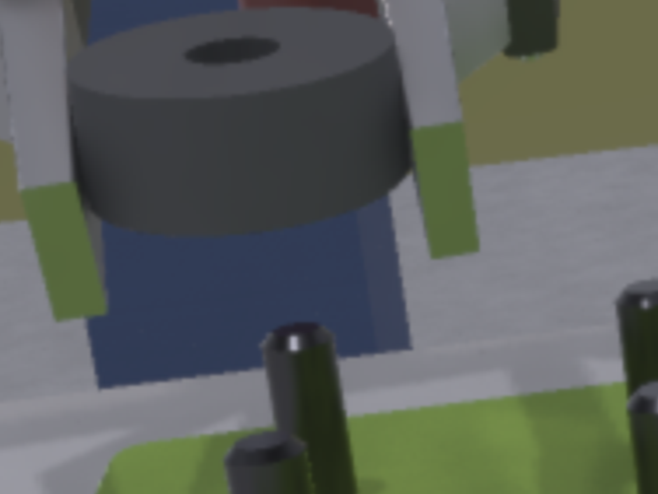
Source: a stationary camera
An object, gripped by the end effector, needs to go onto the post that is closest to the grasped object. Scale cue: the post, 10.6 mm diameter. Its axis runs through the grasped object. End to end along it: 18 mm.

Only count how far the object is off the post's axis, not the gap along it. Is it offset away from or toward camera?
Away
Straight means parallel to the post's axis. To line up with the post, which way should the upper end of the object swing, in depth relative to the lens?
Away from the lens
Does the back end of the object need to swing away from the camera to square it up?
Yes
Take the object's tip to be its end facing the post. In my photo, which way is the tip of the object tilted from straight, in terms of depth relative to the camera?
Away from the camera
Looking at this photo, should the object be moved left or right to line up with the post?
It should be moved left.
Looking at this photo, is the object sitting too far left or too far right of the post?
It's sitting too far right.
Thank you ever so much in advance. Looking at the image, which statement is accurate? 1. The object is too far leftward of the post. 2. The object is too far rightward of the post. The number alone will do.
2
